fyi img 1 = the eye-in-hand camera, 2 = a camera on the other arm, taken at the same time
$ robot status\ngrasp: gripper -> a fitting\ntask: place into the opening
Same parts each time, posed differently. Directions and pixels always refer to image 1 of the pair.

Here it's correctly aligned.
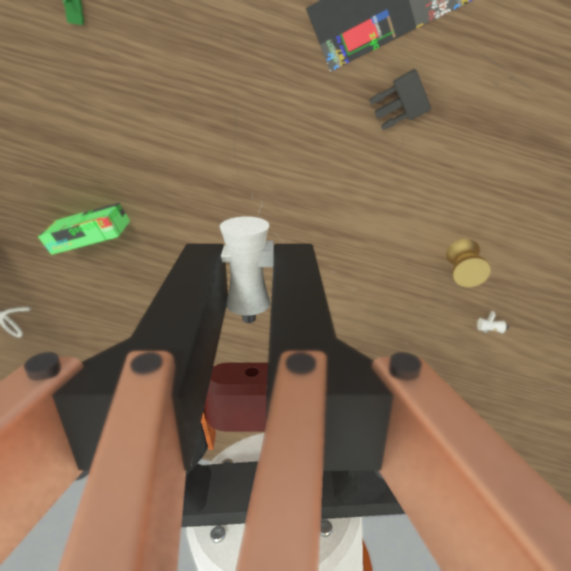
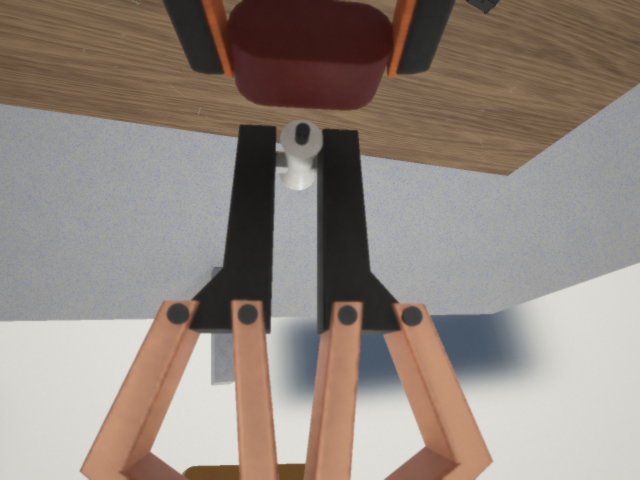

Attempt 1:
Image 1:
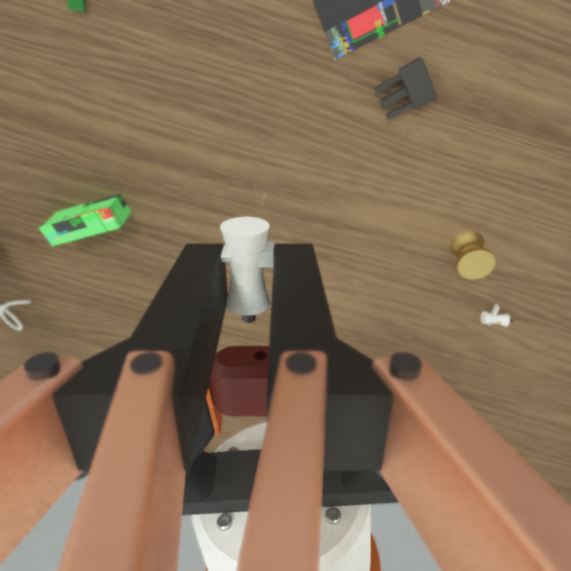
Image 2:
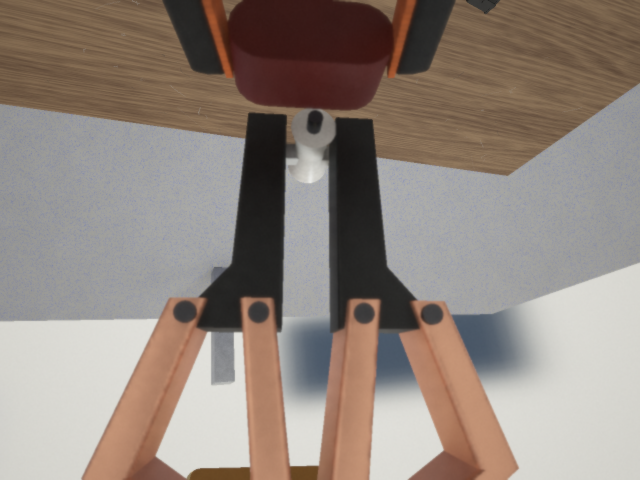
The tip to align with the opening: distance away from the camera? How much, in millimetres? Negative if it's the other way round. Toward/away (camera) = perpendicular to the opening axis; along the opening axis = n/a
0
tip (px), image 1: (249, 319)
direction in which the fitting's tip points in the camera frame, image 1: [0.00, 0.86, 0.51]

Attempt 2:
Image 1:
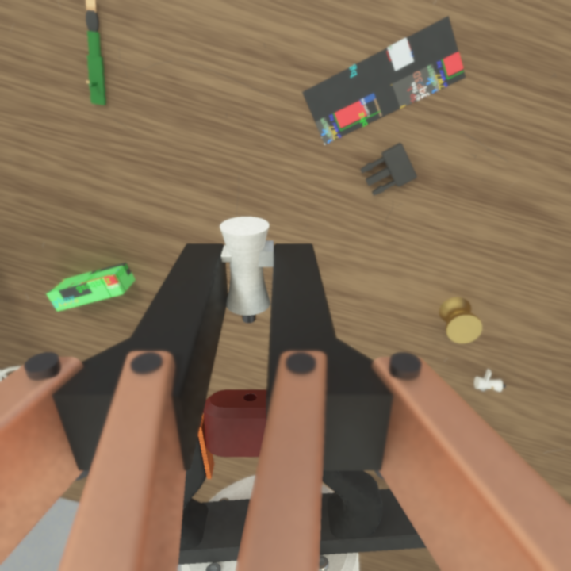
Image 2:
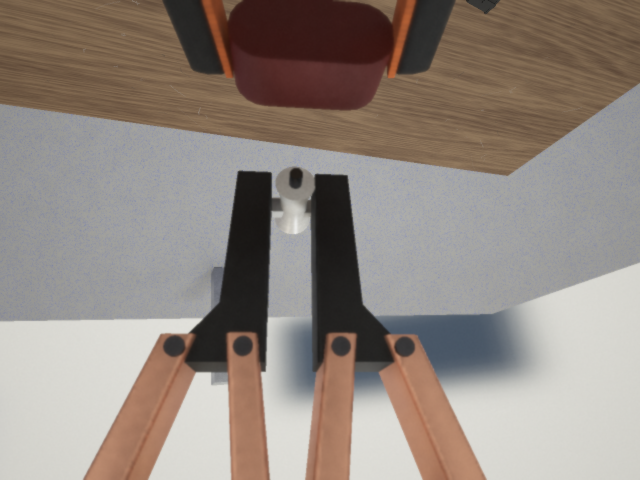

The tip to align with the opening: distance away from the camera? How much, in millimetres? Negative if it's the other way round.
7
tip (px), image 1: (249, 319)
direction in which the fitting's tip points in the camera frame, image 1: [0.00, 0.87, 0.50]
